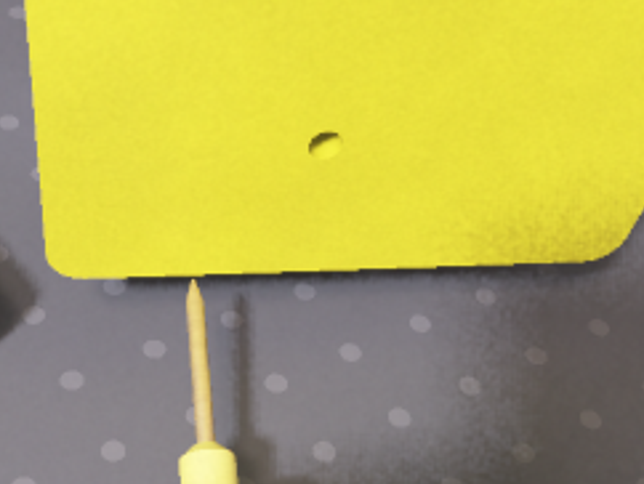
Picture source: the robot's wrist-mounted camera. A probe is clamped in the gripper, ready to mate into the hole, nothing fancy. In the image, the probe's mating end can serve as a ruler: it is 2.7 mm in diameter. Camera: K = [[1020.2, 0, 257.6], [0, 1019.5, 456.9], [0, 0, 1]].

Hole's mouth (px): [325, 145]
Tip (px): [193, 279]
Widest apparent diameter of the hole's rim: 36 px
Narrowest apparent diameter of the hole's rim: 26 px
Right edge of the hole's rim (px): [342, 141]
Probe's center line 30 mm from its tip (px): [207, 459]
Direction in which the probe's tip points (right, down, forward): [-0.09, -0.92, 0.38]
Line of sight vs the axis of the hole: 44°
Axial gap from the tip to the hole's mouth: 3 mm
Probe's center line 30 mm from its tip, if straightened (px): [218, 444]
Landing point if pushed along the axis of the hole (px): [190, 266]

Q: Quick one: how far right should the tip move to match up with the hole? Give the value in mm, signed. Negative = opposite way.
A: 23

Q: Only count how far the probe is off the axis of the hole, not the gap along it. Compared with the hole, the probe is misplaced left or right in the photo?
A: Left

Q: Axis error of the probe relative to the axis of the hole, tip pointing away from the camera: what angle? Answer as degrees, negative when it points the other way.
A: -8

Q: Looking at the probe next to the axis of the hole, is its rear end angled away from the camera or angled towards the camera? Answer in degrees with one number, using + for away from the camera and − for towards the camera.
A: 8

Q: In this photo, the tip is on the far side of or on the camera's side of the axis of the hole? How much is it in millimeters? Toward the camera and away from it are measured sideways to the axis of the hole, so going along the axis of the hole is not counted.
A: Far side, 18 mm

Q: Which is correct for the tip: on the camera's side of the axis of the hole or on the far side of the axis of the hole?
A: Far side

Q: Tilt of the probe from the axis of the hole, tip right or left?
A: Right

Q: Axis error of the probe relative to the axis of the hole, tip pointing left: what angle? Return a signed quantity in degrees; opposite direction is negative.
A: -4
